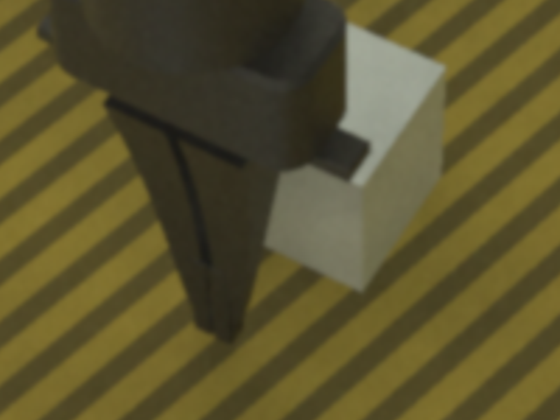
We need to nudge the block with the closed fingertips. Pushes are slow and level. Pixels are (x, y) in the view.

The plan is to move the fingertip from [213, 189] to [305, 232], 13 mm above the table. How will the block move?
It slides, and turns counterclockwise by about 45° (seen from above).
